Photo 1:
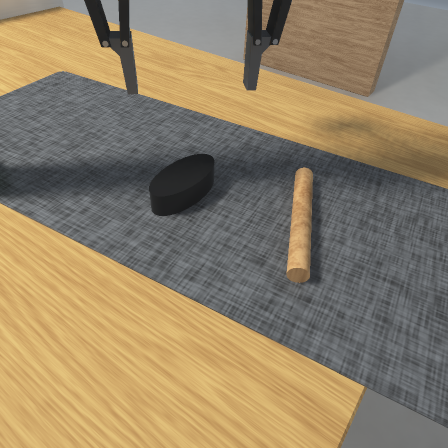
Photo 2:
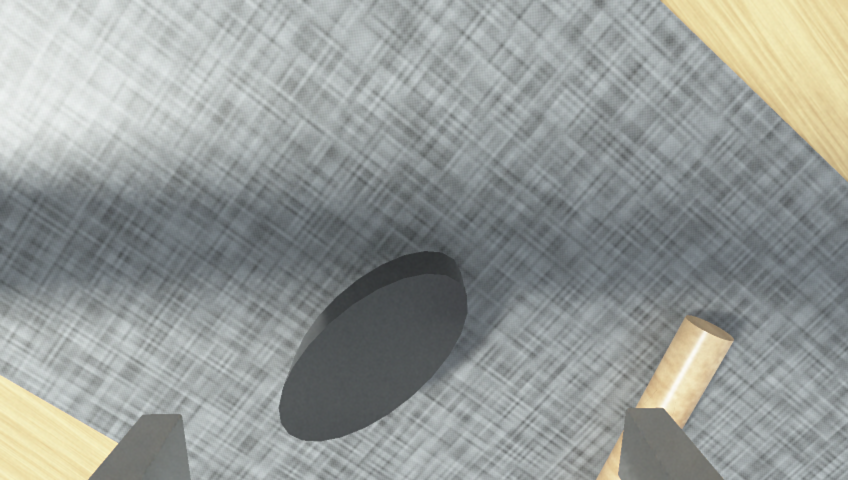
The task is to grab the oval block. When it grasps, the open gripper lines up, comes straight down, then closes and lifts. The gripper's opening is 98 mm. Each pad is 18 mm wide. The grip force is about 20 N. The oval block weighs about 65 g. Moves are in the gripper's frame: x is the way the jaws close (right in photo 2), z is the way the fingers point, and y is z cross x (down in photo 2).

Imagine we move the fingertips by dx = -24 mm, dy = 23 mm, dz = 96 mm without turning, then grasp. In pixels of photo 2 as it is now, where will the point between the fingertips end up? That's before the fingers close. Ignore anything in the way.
[344, 340]

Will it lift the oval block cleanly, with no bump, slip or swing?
Yes.
